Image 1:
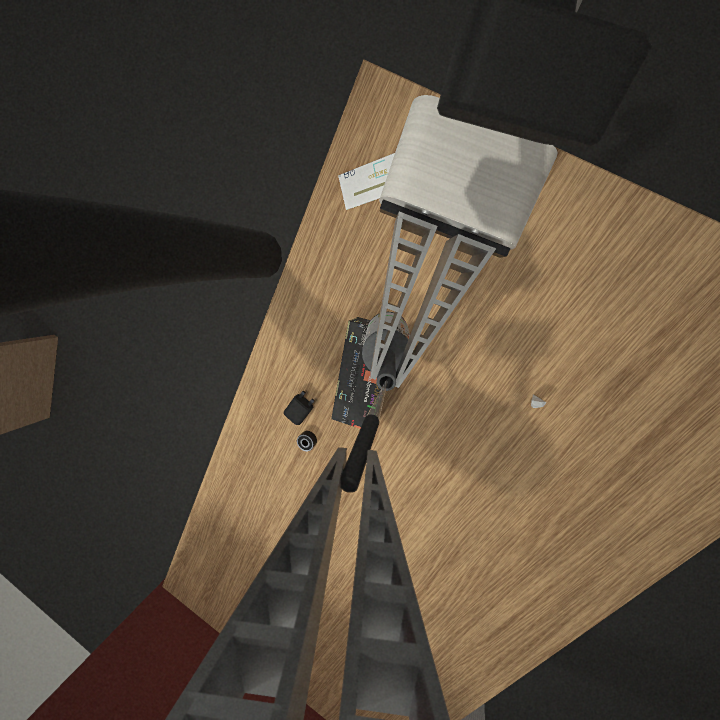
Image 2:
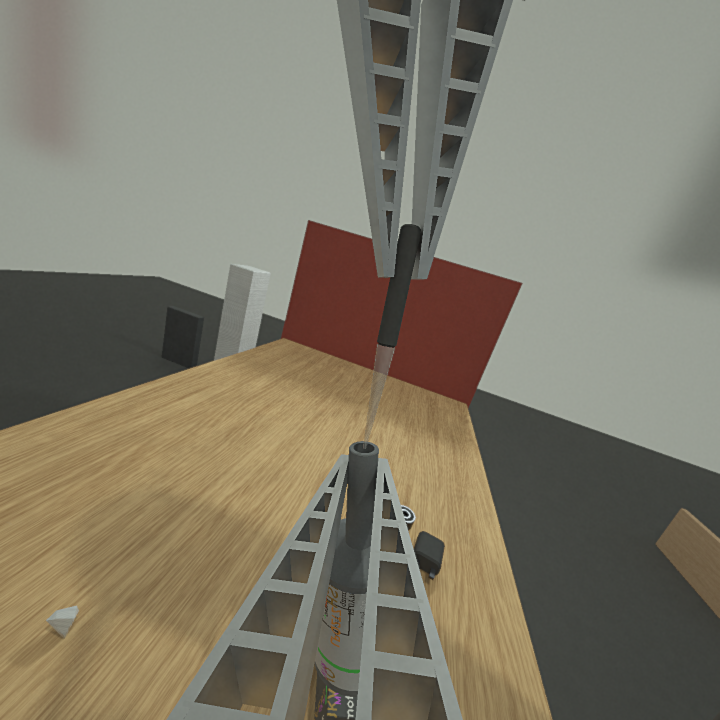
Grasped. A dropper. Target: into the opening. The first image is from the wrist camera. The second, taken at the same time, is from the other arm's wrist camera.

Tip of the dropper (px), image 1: (386, 381)
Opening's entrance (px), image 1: (386, 382)
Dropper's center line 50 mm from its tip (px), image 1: (371, 420)
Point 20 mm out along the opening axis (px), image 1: (386, 396)
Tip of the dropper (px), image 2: (364, 448)
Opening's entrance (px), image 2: (364, 447)
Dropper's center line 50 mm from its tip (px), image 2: (386, 344)
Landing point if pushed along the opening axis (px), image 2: (364, 448)
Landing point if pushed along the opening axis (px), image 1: (386, 381)

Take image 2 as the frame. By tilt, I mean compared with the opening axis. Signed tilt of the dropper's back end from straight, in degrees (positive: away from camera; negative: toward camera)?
+3°

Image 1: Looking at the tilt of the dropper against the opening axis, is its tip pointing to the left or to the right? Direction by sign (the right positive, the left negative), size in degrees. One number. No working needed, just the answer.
9

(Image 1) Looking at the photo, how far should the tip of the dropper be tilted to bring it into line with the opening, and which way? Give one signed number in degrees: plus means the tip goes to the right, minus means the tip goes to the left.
-9°
